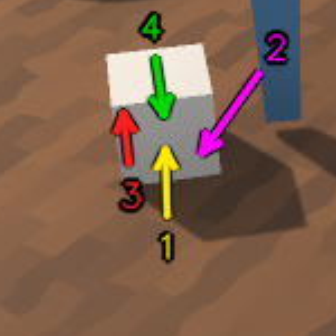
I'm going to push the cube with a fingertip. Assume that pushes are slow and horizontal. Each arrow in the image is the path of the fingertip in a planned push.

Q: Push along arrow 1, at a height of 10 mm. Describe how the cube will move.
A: It slides along with almost no turn.
